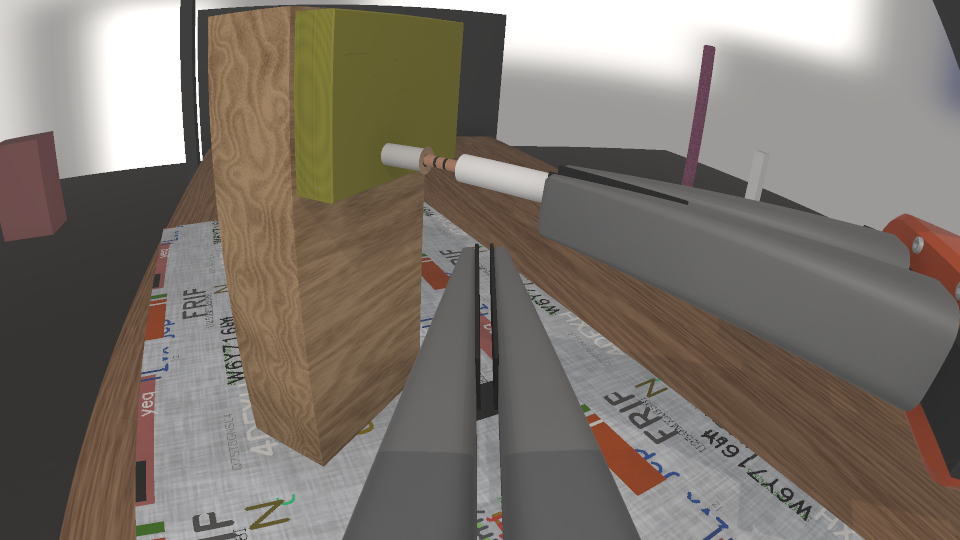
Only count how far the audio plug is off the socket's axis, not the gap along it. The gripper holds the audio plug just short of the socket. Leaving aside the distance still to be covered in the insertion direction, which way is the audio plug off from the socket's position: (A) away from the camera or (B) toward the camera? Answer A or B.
B
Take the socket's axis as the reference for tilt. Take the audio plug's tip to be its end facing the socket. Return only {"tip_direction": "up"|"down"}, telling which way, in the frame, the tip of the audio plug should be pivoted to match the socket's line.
{"tip_direction": "down"}
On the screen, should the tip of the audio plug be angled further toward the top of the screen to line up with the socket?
No
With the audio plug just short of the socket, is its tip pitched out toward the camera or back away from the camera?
Back away from the camera
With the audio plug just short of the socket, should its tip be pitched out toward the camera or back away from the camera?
Out toward the camera
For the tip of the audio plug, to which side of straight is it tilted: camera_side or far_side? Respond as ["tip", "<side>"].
["tip", "far_side"]
